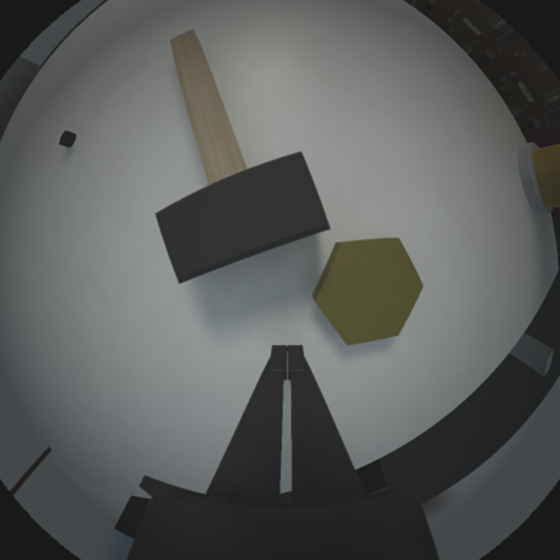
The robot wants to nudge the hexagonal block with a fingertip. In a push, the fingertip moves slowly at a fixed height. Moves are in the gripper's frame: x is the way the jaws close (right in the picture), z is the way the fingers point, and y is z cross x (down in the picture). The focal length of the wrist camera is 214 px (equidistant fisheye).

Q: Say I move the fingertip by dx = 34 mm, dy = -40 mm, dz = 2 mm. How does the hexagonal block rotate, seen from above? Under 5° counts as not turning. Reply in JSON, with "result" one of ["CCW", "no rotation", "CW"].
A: {"result": "CW"}

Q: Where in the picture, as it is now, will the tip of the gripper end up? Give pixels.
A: [339, 293]

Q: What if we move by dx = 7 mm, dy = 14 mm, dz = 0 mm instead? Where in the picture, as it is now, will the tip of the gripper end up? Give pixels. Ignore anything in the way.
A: [297, 365]

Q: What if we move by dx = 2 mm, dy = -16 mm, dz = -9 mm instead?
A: [290, 336]

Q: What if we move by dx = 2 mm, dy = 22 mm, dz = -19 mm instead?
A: [289, 390]
